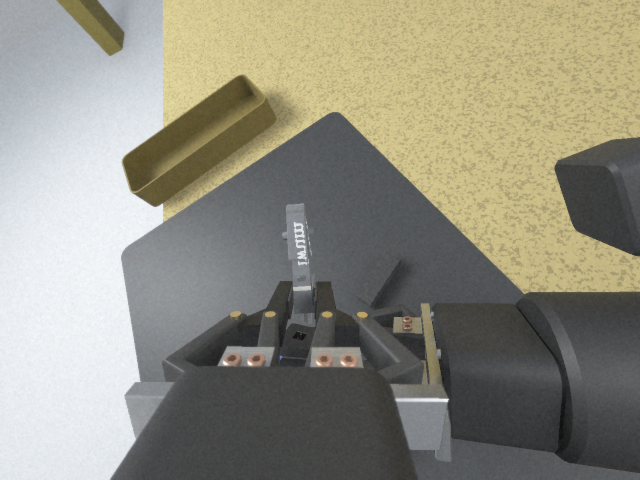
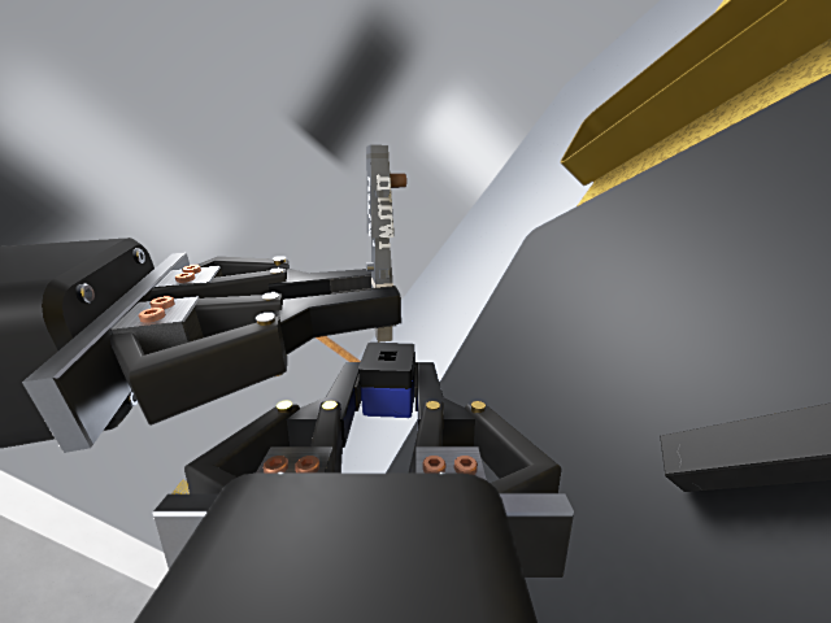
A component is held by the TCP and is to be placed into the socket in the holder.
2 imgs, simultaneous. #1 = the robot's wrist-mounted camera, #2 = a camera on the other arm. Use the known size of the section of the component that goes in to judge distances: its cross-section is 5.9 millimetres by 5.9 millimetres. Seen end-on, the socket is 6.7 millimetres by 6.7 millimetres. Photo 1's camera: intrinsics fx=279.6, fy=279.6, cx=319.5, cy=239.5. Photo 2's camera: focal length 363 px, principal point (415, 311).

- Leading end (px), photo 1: (306, 321)
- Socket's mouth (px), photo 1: (299, 335)
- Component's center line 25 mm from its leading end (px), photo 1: (302, 281)
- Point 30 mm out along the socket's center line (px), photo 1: (298, 290)
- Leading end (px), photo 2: (383, 338)
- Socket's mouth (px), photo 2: (388, 355)
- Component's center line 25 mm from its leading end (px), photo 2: (381, 276)
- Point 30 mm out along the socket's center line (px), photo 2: (384, 288)
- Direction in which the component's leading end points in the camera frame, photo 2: [0.00, 0.93, 0.36]
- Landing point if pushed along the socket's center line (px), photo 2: (385, 362)
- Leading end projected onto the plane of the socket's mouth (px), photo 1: (307, 337)
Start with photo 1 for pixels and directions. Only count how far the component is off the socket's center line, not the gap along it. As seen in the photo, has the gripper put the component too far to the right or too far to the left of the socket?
It has put it too far to the right.
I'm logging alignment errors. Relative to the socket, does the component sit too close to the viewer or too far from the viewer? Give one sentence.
It sits too close to the viewer.
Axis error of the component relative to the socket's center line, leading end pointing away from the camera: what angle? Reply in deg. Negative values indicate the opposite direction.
-2
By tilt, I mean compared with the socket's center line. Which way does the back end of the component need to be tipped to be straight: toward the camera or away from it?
The back end needs to be tipped toward the camera.
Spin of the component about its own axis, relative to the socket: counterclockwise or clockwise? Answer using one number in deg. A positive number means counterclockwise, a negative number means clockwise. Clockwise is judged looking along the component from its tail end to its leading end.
20
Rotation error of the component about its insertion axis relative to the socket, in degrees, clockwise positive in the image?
-20
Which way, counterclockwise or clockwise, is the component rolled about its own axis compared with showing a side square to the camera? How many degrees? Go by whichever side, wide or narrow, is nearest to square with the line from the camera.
Unclear from this view: probably between 17° clockwise and 21° counterclockwise. A closer look or another angle would help.
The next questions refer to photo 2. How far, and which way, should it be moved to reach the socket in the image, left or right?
1 mm right
